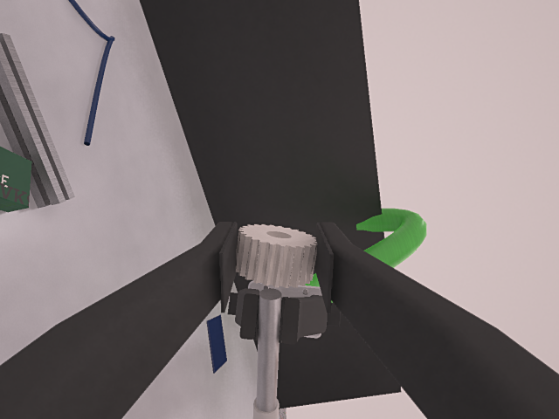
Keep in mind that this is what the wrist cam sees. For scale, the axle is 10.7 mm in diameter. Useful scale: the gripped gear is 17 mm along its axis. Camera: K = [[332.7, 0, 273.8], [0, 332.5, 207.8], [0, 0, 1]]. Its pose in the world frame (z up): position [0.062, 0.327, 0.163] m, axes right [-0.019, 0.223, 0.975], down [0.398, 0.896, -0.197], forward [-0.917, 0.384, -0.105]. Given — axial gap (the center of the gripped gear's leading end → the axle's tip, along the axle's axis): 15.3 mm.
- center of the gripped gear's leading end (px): [273, 271]
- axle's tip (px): [270, 294]
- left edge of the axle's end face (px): [259, 293]
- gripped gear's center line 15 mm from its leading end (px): [278, 238]
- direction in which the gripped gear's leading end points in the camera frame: [-0.15, 0.97, 0.16]
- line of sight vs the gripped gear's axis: 70°
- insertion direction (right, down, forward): [-0.04, 0.96, 0.28]
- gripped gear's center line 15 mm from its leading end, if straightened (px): [274, 239]
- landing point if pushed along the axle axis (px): [271, 301]
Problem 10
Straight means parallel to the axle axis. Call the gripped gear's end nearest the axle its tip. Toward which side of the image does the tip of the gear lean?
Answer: Left
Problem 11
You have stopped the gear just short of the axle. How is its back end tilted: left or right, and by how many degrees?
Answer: Right, 6°
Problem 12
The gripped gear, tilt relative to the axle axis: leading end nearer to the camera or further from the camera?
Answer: nearer
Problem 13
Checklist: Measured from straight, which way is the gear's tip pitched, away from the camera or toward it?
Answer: The tip is pitched 7° toward the camera.
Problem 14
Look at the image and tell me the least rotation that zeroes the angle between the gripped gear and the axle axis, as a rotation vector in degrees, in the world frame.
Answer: [6, 1, 7]
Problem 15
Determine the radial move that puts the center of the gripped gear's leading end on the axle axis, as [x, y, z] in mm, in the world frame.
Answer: [-6.5, 0.6, -1.0]
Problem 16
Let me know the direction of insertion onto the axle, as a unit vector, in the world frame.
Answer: [0.12, 0.96, -0.26]
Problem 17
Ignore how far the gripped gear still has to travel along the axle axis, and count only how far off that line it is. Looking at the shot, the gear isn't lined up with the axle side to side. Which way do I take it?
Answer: Left
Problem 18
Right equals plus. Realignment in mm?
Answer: -0.8 mm
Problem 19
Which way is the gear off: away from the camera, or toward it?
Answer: toward
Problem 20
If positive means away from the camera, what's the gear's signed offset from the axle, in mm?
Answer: -6.6 mm
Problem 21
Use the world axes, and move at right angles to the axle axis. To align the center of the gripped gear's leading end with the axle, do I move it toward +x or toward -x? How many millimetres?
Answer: -x, 6.5 mm
